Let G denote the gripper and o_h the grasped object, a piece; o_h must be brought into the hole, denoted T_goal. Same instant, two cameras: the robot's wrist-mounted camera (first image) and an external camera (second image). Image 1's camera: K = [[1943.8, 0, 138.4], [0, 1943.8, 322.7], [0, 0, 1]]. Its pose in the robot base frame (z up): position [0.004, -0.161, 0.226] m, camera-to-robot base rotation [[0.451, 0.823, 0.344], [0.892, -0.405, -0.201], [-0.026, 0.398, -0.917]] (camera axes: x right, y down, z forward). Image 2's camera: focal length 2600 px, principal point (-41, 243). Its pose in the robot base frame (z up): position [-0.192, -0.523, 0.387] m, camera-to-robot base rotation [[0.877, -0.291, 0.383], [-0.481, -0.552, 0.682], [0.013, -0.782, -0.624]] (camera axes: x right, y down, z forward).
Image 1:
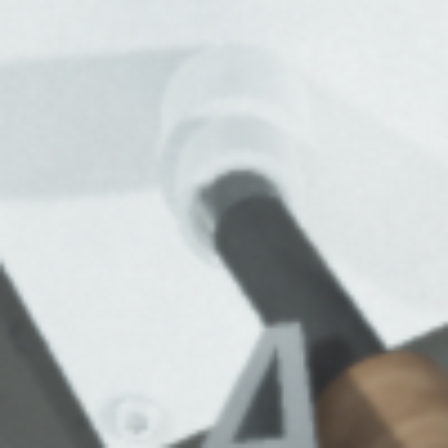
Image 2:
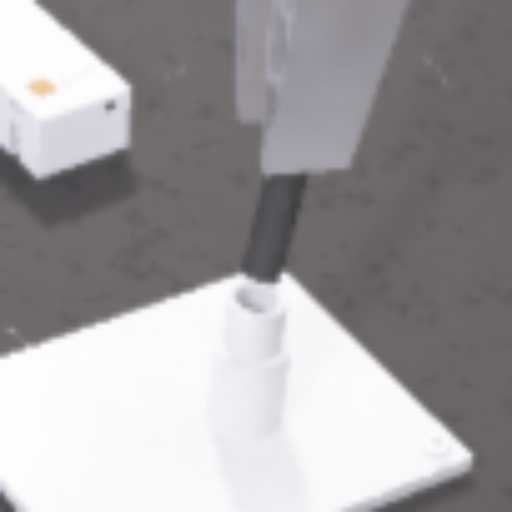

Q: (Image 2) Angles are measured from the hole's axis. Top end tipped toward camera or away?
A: away
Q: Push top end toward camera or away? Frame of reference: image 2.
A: toward
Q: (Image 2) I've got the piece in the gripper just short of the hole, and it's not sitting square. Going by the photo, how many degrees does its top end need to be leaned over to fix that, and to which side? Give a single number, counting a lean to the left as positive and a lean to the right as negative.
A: 8°
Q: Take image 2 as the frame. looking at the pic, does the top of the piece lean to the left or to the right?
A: right
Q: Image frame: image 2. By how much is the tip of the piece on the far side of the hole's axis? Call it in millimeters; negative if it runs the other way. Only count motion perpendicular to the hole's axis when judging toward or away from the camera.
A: 1.1
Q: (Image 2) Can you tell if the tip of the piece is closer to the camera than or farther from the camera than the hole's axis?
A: farther
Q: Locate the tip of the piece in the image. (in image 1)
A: (252, 231)
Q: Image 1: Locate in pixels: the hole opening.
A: (240, 213)
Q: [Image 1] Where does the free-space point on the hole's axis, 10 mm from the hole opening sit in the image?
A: (243, 248)
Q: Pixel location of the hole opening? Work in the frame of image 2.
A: (257, 296)
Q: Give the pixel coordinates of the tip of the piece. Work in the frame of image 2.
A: (260, 276)
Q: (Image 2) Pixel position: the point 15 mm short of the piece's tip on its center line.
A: (277, 210)
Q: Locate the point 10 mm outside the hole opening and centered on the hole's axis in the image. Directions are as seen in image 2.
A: (261, 259)
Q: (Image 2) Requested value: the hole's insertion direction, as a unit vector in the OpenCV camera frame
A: [-0.01, 0.78, 0.62]
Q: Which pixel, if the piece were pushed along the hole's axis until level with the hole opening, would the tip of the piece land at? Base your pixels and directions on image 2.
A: (258, 293)
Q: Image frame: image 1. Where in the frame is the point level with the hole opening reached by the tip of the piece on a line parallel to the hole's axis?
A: (251, 216)
